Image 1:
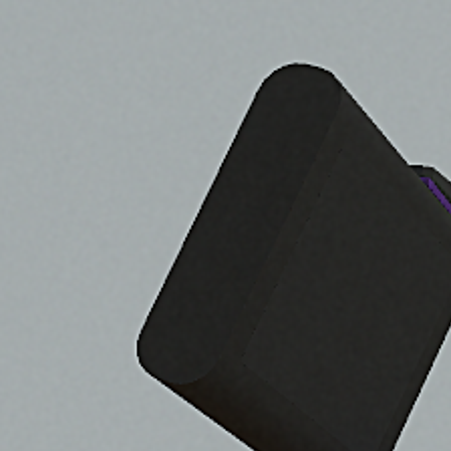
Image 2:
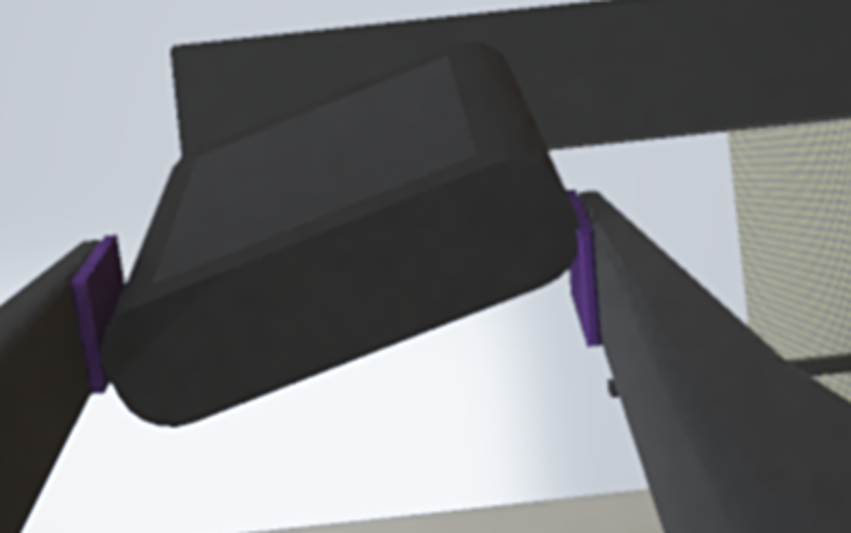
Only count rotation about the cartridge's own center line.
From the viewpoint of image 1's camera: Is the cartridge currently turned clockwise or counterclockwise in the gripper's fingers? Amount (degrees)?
clockwise, 16.2 degrees
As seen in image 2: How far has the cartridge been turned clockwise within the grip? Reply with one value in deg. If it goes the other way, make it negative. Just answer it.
-16.2
